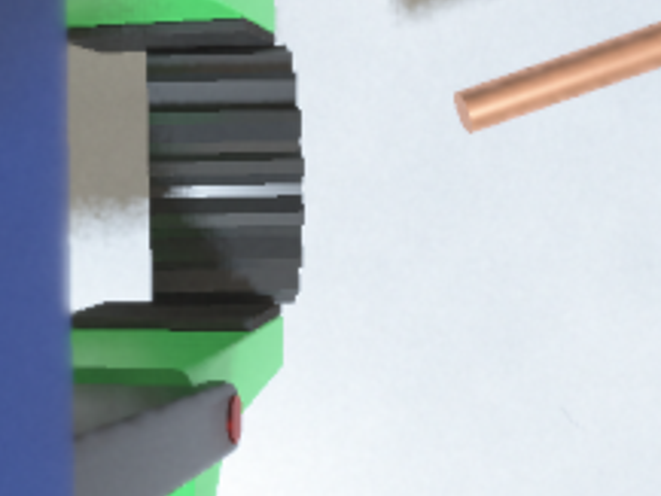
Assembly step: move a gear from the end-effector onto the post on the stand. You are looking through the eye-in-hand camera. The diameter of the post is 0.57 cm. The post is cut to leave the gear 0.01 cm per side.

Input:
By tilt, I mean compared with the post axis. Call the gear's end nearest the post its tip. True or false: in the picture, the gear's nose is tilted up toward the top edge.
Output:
False
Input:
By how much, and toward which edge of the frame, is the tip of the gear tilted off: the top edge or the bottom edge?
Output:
17.8° toward the bottom edge
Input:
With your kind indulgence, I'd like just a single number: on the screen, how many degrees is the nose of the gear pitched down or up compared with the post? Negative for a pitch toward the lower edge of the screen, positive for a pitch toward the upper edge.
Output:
-17.8°
